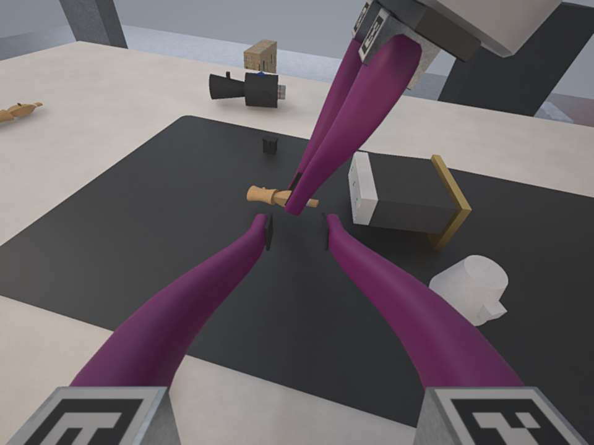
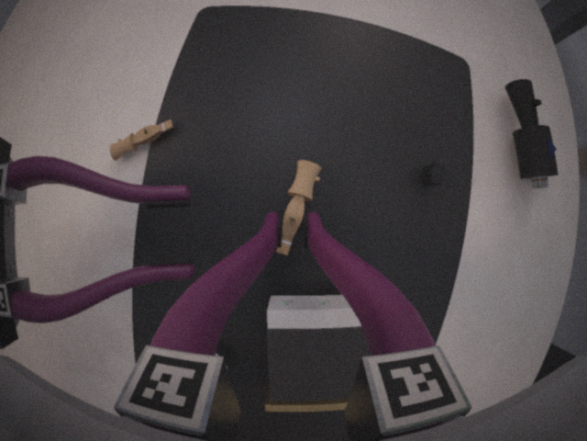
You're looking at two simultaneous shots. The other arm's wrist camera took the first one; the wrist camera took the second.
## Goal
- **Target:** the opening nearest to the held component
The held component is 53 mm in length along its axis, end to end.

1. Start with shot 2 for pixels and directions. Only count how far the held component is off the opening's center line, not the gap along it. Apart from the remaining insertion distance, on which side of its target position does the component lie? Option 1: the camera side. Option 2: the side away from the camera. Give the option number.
2
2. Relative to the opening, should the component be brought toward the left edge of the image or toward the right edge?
It should be brought toward the right edge.
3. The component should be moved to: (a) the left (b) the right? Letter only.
b
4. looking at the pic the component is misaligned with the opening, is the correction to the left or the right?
to the right
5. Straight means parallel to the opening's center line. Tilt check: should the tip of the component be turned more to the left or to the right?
right
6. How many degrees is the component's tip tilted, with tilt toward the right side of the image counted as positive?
-18°
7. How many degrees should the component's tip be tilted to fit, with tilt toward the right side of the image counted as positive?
18°
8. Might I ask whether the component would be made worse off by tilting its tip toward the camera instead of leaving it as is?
Yes
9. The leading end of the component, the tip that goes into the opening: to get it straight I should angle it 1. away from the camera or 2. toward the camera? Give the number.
1
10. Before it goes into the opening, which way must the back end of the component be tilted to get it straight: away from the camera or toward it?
The back end must be tilted 11° toward the camera.
